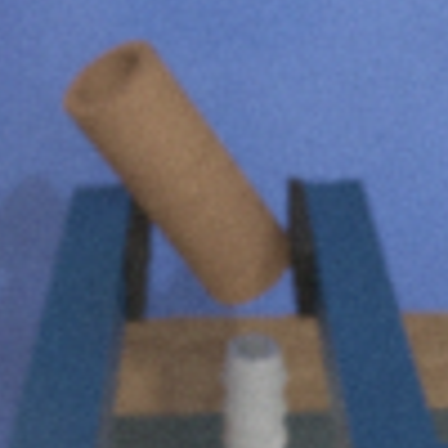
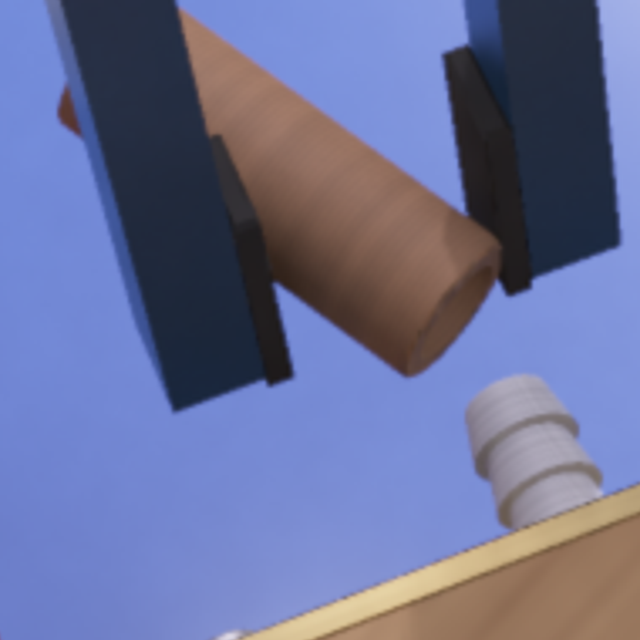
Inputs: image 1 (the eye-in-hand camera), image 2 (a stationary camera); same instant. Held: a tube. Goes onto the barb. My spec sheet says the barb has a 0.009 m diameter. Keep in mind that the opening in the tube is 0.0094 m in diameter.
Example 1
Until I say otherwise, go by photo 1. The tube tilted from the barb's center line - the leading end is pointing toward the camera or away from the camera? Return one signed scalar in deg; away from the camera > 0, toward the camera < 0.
+13.1
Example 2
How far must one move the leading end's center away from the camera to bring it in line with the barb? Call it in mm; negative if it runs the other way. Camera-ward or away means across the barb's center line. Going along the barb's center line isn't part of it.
-2.5
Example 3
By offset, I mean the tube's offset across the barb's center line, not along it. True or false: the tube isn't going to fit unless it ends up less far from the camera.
True
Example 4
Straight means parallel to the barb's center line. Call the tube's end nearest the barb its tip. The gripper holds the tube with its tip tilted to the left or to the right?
The tip is tilted to the right.
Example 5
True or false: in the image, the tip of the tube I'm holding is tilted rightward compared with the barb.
True
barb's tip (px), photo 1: (253, 347)
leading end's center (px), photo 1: (252, 268)
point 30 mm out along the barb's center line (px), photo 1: (251, 147)
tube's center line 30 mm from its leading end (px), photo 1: (134, 112)
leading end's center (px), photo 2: (457, 312)
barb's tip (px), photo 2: (505, 402)
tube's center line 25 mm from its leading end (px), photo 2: (218, 137)
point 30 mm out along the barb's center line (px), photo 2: (371, 120)
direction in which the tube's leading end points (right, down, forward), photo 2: [0.80, 0.58, -0.15]
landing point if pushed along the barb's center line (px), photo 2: (506, 417)
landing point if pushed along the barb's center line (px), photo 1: (252, 338)
